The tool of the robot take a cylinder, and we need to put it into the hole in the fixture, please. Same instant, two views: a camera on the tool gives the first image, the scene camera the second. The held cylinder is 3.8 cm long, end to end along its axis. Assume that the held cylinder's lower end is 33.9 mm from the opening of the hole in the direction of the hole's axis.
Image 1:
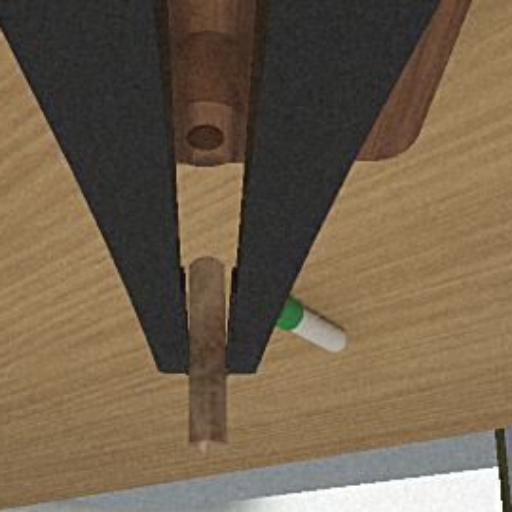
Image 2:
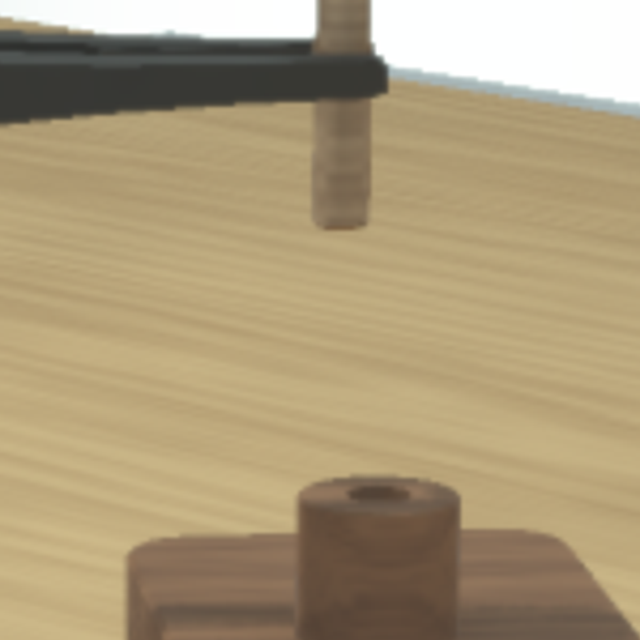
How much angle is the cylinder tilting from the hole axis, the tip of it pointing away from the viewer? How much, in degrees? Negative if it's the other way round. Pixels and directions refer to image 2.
-1.0

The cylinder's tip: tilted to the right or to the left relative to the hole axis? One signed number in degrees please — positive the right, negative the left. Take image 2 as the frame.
0.2

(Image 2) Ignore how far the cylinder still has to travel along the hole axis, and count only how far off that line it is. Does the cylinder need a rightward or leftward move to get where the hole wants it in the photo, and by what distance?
Rightward, 5.6 mm

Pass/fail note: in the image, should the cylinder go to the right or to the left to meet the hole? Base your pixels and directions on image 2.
To the right
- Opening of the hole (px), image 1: [205, 137]
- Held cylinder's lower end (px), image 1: [206, 264]
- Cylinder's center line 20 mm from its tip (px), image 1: [207, 358]
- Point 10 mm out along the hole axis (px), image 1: [204, 177]
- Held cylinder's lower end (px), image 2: [340, 226]
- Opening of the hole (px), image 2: [379, 494]
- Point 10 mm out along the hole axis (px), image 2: [381, 416]
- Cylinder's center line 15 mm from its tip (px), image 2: [342, 104]
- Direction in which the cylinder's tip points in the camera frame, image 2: [0.01, 0.95, 0.30]
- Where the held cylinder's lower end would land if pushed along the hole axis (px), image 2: [334, 493]
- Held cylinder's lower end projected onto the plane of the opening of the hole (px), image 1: [208, 119]
